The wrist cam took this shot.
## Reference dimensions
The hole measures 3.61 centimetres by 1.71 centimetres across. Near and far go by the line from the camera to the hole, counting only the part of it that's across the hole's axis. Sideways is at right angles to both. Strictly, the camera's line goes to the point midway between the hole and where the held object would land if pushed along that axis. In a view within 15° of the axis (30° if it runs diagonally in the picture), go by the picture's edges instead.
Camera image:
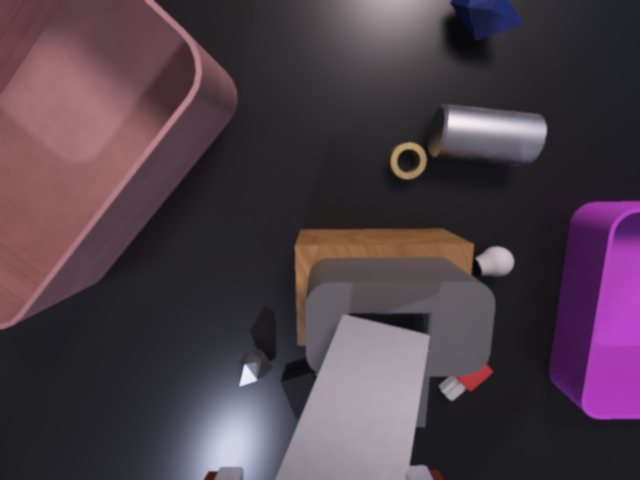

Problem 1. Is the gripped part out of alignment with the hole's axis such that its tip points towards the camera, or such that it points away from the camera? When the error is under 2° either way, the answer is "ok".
Towards
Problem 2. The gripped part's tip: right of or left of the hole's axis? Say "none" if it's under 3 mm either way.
none
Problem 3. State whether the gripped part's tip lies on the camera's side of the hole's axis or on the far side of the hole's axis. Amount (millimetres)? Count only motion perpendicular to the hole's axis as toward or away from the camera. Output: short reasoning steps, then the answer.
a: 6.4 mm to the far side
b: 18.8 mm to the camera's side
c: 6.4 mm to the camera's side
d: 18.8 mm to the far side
Tip at x=384, y=334, hole at x=388, y=332
Gap along the axis ≈ 11.7 mm
Pushed straight in, it lands at x=379, y=321
Its miss has a component of 13.1 px towards the camera
Scale that way ≈ 2.05 px/mm
Offset = 13.1 / 2.05 = 6.4 mm
Answer: c
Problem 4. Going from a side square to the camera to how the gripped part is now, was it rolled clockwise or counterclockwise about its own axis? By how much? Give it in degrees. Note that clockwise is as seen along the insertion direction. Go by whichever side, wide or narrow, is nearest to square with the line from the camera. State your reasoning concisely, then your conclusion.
Across its tip, its midline runs from x=347, y=324 to x=425, y=344
Square to the camera, that would run from x=347, y=321 to x=424, y=347
So it's rolled about 8° counterclockwise
Answer: Counterclockwise, 8°
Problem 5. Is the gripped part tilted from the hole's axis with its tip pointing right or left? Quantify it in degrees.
Right, 30°
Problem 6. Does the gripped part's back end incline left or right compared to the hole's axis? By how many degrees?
Left, 30°
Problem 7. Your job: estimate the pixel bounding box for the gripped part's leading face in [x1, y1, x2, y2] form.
[346, 315, 426, 354]
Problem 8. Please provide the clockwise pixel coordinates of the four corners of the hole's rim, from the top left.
x=349, y=314, x=430, y=314, x=427, y=349, x=348, y=349
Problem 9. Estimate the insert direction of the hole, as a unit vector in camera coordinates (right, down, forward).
[0.00, -0.21, 0.98]
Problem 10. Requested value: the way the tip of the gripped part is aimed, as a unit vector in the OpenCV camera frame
[0.36, -0.61, 0.71]
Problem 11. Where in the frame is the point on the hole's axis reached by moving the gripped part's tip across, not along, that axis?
x=394, y=345
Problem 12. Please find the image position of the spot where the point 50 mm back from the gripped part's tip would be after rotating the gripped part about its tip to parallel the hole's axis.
x=419, y=424
